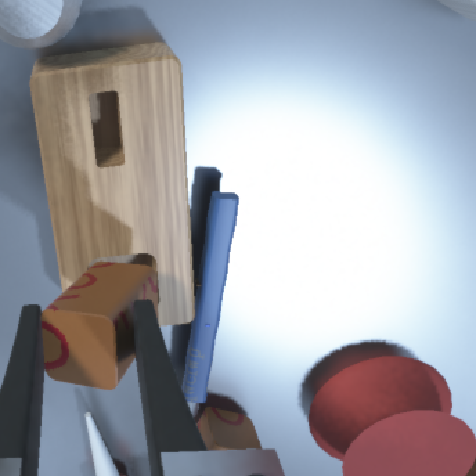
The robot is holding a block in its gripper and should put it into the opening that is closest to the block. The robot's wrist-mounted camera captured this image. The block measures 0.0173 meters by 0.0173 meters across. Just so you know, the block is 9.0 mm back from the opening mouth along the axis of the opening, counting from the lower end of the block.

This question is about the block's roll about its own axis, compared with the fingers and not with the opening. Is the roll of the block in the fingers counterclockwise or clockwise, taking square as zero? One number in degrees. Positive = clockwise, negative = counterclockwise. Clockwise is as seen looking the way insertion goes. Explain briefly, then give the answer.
Across its tip, its midline runs from [94, 290] to [158, 298]
Square in the fingers, that would run from [94, 290] to [158, 298]
So it's rolled about 0°
=> 0
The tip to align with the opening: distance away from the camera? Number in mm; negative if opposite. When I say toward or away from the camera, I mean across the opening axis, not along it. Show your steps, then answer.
Tip at [125, 294], opening at [123, 285]
Gap along the axis ≈ 9.0 mm
Pushed straight in, it lands at [122, 275]
Its miss has a component of 9.6 px toward the camera
Scale that way ≈ 3.13 px/mm
Offset = 9.6 / 3.13 = 3.1 mm
=> 3.1
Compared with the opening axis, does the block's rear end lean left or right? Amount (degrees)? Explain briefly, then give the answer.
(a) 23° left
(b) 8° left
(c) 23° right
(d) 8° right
Tip at [125, 294]
30 mm back along its center line: [78, 349]
If it were straight, that would be at [137, 375]
The difference has a component of 54.9 px left
At about 4.71 px/mm, that's 54.9 / 4.71 = 11.7 mm
Its rear end leans asin(11.7 / 30) = 23° that way, so its tip points right
=> a
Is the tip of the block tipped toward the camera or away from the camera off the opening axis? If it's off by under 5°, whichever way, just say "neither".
Away
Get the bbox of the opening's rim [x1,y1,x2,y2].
[85, 251, 160, 316]
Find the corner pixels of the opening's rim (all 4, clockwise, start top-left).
[85, 259], [155, 251], [160, 309], [93, 316]
